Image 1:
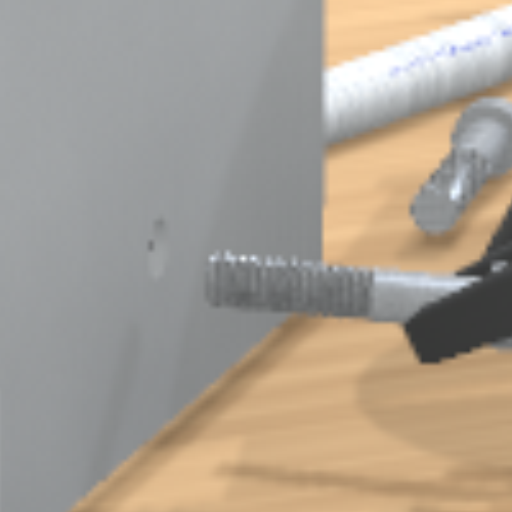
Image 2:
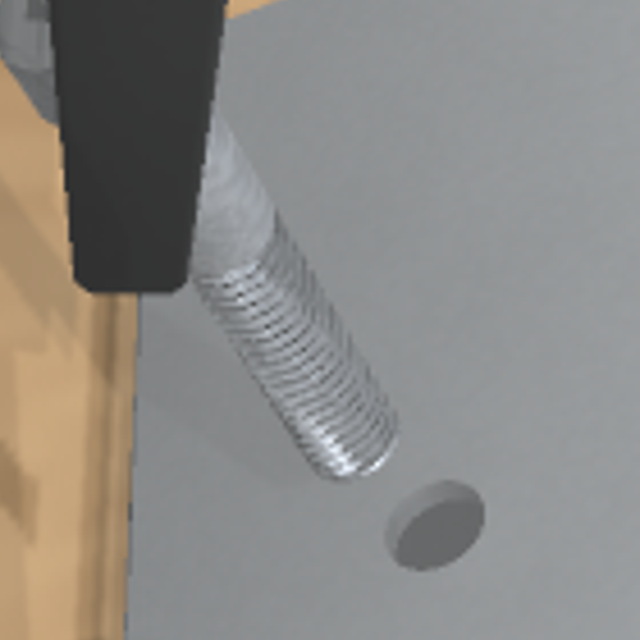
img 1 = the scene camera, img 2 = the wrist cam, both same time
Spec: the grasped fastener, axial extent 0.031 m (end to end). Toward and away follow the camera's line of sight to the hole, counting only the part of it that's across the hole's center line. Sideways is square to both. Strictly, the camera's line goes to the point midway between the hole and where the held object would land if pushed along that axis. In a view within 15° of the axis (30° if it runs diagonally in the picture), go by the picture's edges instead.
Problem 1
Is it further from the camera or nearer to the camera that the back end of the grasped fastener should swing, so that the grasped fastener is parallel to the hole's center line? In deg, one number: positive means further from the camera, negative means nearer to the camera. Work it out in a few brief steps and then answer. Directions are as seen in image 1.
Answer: If it were straight, the grasped fastener would be seen about 72° from end-on
It's seen about 72° from end-on
Its back end leans 72 - 72 = 0°
Final answer: 0

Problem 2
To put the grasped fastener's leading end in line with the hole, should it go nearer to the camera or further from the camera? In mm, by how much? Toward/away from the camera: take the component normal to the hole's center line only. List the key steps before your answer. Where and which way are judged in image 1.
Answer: Image 1: tip at (213, 279), hole at (158, 248)
Image 2: tip at (355, 443), hole at (434, 525)
Let g be the gap along the axis, d the offset away from image 1's camera, and s the offset downward in image 1
s ≈ 2.4 mm
In image 1 it looks 5.3 mm out along the axis: 0.95 g + 0.32 d = 5.3
In image 2 it looks 5.5 mm out along the axis: 0.65 g - 0.58 d + 0.49 s = 5.5
Solving: g = 5.9 mm, d = -0.9 mm
Final answer: 0.9 mm further

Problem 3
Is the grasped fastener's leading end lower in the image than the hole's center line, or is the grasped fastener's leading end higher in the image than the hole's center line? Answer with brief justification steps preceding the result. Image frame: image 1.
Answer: Tip at (213, 279), hole at (158, 248)
Gap along the axis ≈ 5.9 mm
Pushed straight in, it lands at (152, 274)
Its miss has a component of 26.2 px toward the bottom of the picture
Scale that way ≈ 10.96 px/mm
Offset = 26.2 / 10.96 = 2.4 mm
Final answer: lower
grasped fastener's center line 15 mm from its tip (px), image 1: (369, 294)
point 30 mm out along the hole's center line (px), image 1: (470, 276)
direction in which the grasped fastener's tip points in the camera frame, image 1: [-0.94, -0.13, 0.31]
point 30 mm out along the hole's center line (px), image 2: (188, 115)
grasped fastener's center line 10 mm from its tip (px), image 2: (277, 317)
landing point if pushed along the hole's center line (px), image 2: (396, 510)

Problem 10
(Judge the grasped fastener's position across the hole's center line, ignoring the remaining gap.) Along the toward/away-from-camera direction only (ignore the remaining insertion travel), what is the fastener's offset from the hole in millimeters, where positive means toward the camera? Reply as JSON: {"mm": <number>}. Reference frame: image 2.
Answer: {"mm": -2.2}

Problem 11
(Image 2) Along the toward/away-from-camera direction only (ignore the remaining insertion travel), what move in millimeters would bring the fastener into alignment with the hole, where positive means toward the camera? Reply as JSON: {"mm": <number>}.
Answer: {"mm": 2.2}
